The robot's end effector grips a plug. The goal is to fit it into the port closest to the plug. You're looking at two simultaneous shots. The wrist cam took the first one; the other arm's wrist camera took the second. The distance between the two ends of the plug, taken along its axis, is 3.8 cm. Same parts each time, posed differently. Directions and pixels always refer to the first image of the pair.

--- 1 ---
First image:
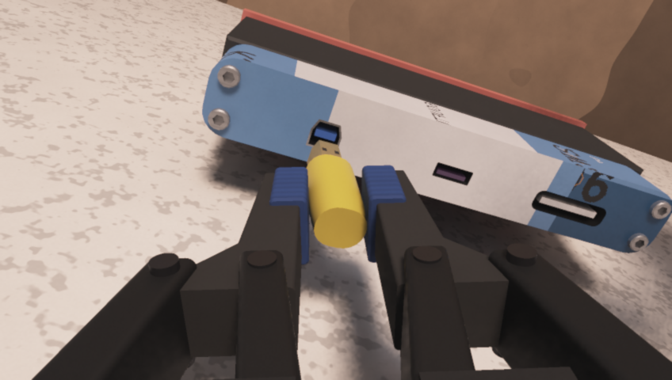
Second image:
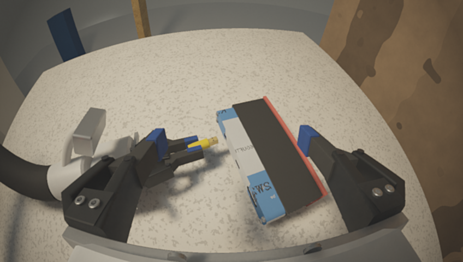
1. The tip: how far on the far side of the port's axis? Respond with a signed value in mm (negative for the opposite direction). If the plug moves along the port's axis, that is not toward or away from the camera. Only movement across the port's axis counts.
+1
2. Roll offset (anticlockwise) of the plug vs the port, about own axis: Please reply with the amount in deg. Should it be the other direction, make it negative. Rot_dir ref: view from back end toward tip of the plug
-1
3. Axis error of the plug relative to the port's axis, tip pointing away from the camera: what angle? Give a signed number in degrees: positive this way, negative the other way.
-4
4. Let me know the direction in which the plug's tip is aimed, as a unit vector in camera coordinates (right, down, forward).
[-0.11, -0.49, 0.86]

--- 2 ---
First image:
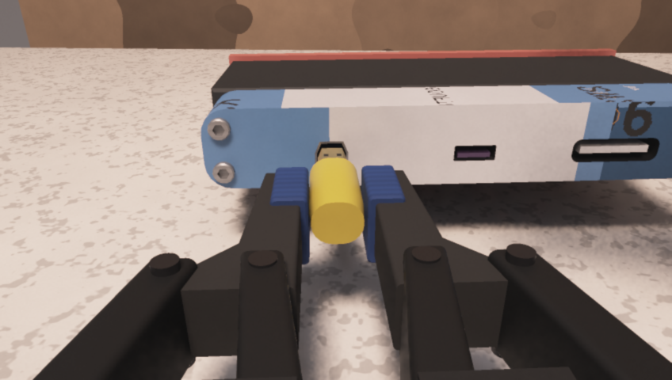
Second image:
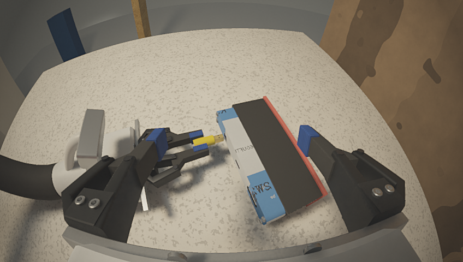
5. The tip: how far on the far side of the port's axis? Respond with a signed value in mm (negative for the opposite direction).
0
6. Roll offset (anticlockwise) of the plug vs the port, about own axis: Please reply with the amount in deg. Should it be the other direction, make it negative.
0
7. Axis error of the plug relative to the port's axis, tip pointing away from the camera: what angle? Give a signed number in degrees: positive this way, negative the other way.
0
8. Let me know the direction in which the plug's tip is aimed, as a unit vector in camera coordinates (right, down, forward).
[-0.04, -0.42, 0.91]

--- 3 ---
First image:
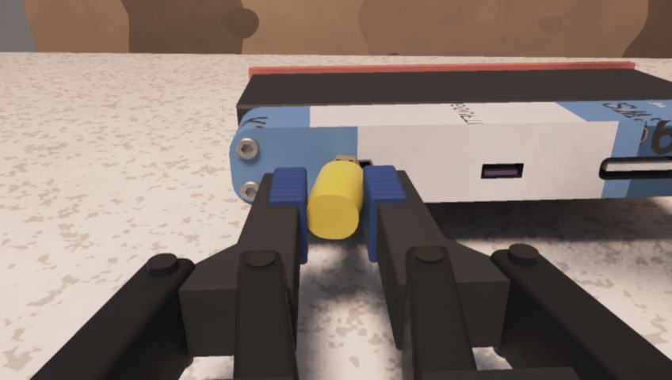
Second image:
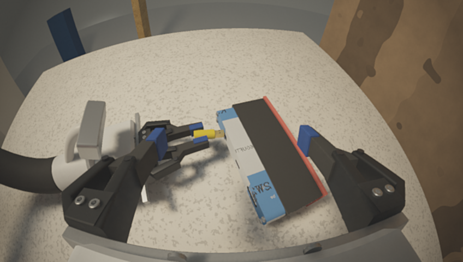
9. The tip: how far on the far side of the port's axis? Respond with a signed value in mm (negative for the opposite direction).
-3
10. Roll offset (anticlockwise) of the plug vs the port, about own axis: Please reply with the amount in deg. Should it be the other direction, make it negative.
-2
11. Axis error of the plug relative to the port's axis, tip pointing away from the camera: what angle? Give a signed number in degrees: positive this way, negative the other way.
+7
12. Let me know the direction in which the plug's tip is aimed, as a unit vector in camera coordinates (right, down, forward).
[0.10, -0.32, 0.94]

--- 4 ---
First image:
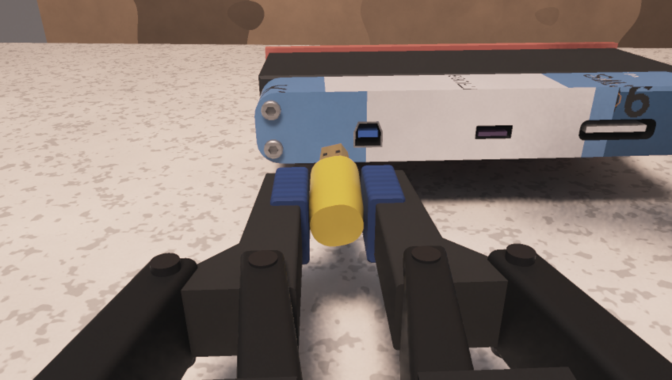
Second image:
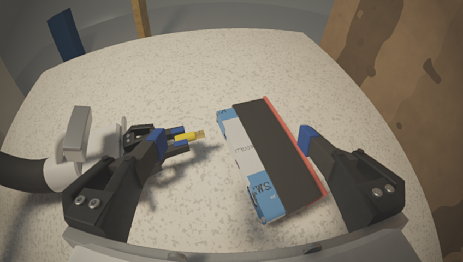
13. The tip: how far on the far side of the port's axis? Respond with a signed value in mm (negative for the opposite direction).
-4
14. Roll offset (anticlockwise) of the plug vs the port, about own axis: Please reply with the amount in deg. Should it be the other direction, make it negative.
+13
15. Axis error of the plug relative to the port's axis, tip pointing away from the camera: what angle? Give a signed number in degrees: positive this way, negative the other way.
-2
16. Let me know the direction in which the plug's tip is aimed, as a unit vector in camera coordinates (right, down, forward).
[-0.02, -0.45, 0.89]

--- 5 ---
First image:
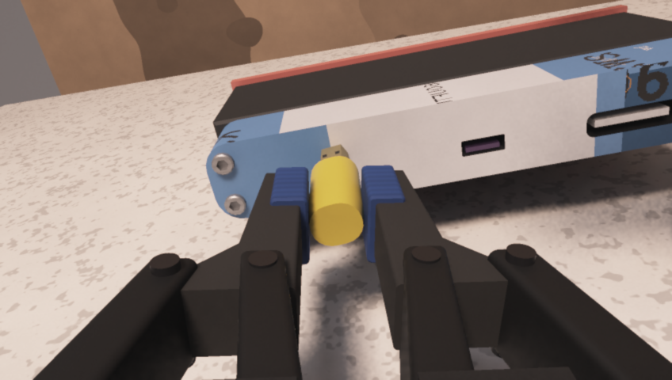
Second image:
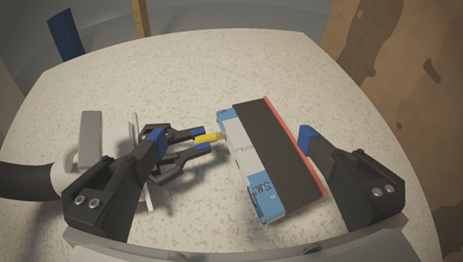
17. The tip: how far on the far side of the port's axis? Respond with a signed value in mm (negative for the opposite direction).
-4
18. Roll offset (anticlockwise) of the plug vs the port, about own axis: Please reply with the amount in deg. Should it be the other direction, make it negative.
+6
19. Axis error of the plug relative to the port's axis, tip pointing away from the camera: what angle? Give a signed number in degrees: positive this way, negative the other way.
-1
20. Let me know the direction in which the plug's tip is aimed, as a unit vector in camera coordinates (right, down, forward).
[-0.01, -0.44, 0.90]

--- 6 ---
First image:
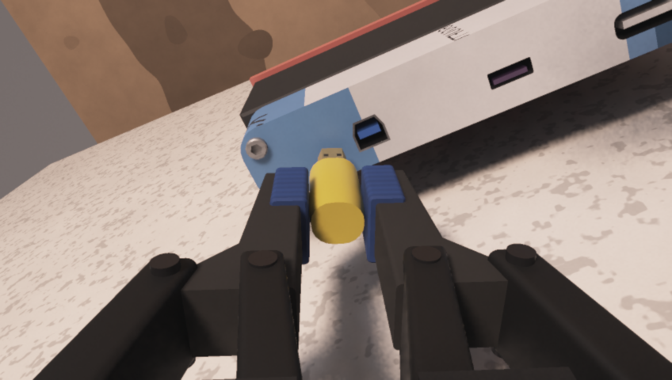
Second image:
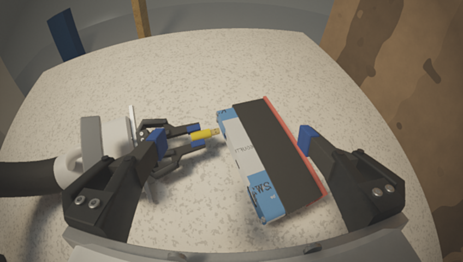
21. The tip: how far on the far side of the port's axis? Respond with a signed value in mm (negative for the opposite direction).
+4
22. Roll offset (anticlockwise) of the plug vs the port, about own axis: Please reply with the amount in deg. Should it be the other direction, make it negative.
-23
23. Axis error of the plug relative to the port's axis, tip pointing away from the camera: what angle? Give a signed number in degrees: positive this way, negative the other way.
0
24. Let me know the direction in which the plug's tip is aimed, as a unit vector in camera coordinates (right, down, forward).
[-0.04, -0.42, 0.91]
